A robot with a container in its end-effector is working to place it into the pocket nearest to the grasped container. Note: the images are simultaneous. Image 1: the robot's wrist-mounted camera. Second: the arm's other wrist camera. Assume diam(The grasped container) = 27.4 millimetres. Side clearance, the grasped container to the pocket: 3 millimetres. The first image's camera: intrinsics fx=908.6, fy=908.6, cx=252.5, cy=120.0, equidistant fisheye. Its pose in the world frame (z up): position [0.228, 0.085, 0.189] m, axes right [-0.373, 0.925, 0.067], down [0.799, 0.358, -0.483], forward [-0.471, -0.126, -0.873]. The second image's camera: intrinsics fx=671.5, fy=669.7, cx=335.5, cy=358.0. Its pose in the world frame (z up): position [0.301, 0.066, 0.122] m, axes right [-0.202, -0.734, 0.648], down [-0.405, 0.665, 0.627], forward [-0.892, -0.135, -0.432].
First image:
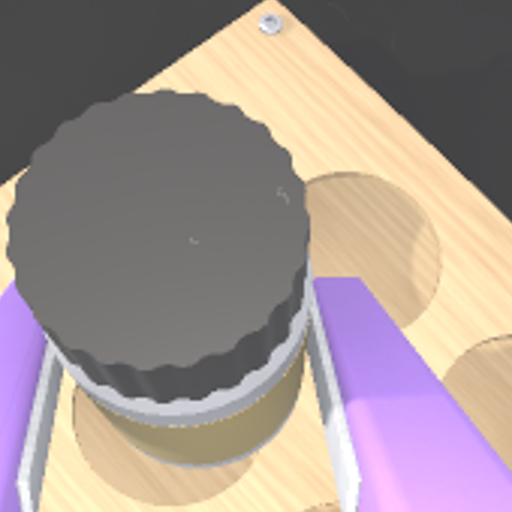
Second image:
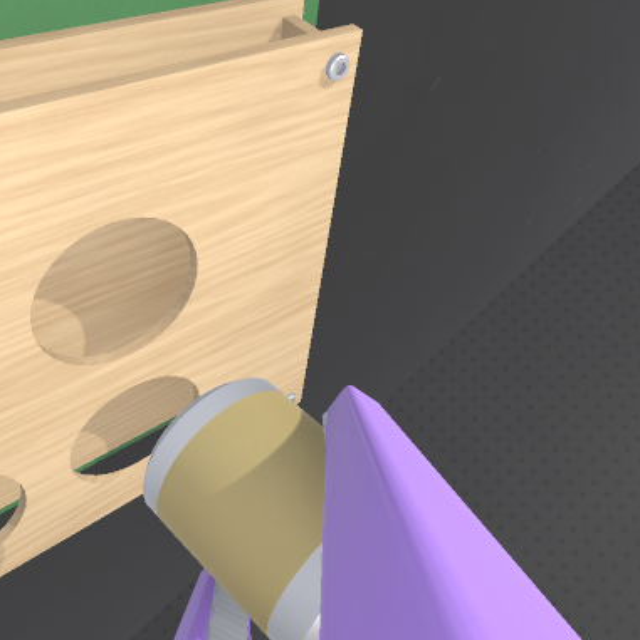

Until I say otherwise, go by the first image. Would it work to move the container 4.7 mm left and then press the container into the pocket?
No. Swing the container's rear end 5 degrees right, pivoting on its leading end. Then make that move, and guide it straight in.
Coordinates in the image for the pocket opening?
(169, 409)
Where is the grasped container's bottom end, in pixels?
(200, 370)
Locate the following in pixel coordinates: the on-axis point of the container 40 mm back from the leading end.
(167, 260)
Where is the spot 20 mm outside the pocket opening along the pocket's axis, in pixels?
(167, 384)
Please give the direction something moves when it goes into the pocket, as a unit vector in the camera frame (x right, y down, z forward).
[-0.07, 0.48, 0.87]
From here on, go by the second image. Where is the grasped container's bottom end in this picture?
(207, 439)
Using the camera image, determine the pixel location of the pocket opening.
(120, 295)
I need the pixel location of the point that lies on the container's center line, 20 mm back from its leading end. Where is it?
(291, 519)
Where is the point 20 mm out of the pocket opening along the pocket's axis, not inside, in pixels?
(179, 363)
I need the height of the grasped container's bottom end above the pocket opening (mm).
34.1 mm
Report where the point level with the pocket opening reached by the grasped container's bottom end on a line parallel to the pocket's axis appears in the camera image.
(103, 314)
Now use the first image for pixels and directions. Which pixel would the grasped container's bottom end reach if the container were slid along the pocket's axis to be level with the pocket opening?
(197, 415)
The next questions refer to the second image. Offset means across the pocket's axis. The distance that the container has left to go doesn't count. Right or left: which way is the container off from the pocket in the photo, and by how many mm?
Left, 4.6 mm
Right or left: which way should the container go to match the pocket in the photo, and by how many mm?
Right, 4.6 mm
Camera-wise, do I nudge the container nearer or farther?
nearer
